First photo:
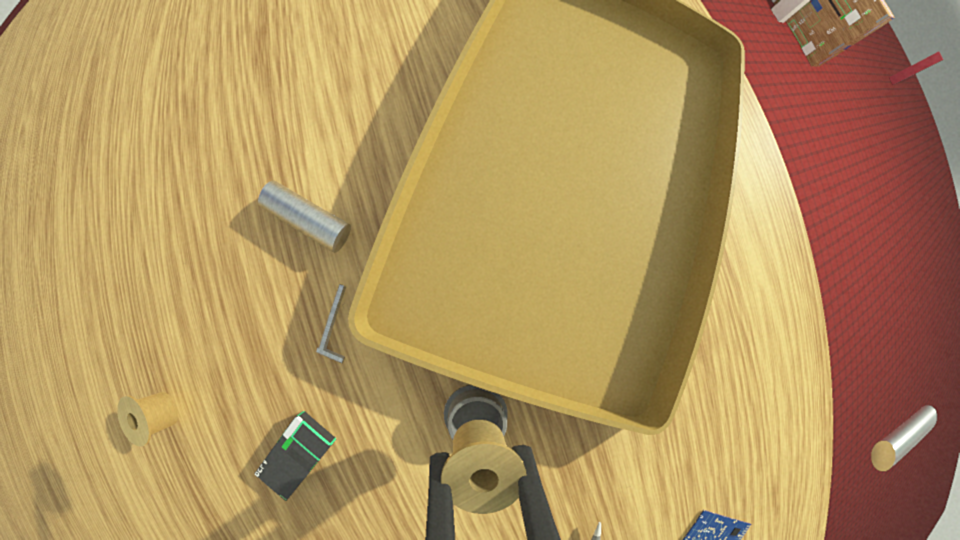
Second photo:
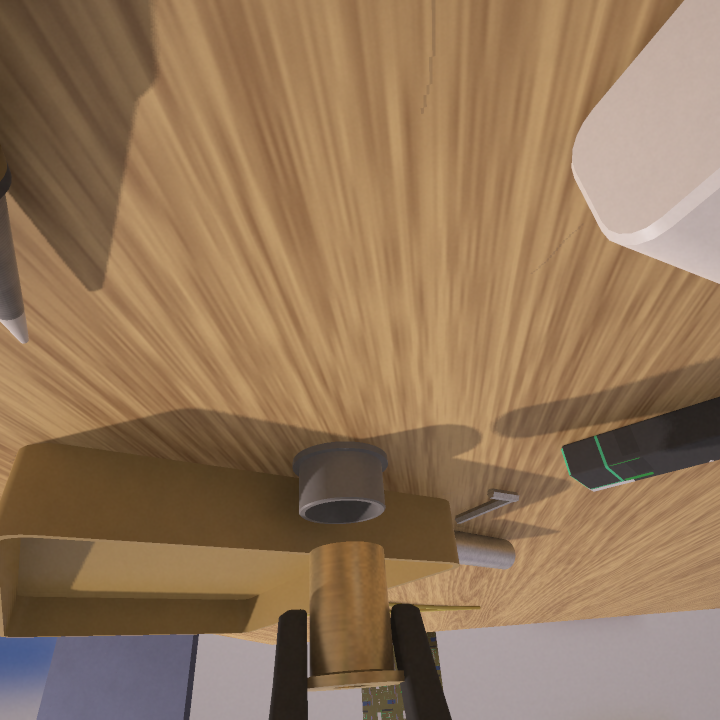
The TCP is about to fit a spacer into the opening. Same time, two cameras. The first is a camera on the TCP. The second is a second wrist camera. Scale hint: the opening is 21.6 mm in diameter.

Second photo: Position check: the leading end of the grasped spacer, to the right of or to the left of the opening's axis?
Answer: right

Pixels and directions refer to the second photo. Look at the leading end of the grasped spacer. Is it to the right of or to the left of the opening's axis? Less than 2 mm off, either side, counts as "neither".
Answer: neither

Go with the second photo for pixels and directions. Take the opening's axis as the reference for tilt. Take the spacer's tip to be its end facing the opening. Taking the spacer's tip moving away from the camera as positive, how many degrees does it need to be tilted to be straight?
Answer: -2°

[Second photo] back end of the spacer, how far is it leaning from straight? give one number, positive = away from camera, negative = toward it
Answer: -2°

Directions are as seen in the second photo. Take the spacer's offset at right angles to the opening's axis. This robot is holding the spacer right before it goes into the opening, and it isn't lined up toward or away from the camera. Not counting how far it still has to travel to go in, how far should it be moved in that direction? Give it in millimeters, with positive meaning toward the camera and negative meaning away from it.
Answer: -3 mm
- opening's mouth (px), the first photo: (477, 425)
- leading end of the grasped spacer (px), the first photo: (478, 443)
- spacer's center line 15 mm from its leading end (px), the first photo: (481, 460)
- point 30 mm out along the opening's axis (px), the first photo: (482, 454)
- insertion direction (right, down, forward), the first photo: [-0.08, 0.07, 0.99]
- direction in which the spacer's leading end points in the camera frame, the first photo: [-0.08, 0.03, 1.00]
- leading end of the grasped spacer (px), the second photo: (346, 552)
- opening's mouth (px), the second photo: (342, 512)
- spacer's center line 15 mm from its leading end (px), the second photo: (349, 614)
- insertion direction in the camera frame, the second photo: [-0.06, -0.83, 0.56]
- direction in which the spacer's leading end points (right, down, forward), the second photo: [-0.07, -0.80, 0.59]
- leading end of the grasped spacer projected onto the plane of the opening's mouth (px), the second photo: (344, 508)
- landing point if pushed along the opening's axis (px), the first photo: (477, 432)

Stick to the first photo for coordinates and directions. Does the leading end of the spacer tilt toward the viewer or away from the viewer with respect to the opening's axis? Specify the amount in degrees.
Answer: 2° toward

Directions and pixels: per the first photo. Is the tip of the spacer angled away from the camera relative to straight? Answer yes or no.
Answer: no
